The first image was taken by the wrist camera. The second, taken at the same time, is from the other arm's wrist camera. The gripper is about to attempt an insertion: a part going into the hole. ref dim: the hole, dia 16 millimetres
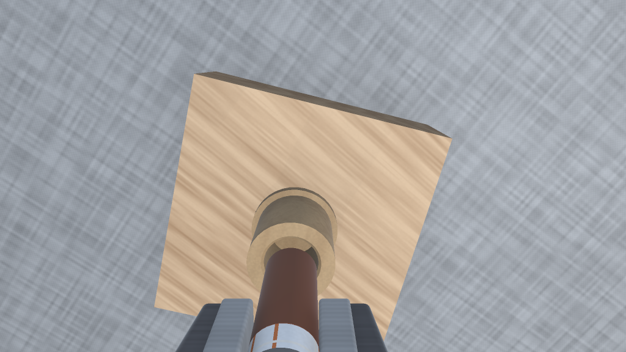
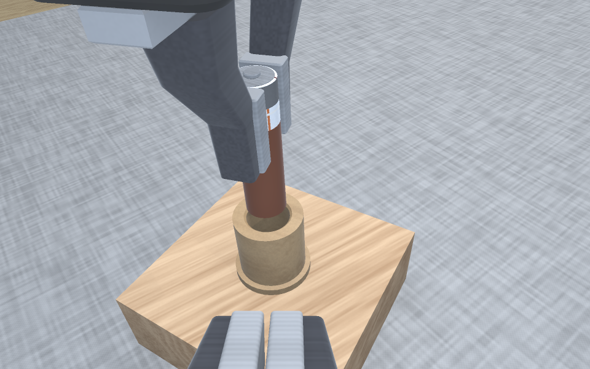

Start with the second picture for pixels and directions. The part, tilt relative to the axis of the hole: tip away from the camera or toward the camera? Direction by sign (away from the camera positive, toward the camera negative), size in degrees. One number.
0

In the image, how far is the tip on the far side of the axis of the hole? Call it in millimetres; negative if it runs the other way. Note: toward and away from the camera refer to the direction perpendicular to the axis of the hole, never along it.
0.4
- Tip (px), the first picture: (291, 270)
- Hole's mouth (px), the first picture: (291, 264)
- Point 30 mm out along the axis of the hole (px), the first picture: (284, 326)
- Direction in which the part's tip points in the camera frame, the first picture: [-0.01, -0.26, 0.97]
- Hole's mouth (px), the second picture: (267, 214)
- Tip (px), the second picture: (266, 204)
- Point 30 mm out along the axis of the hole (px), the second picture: (260, 147)
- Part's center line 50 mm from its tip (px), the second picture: (252, 75)
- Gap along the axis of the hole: 4.5 mm
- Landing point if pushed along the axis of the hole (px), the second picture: (267, 213)
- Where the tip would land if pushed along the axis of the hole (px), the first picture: (292, 263)
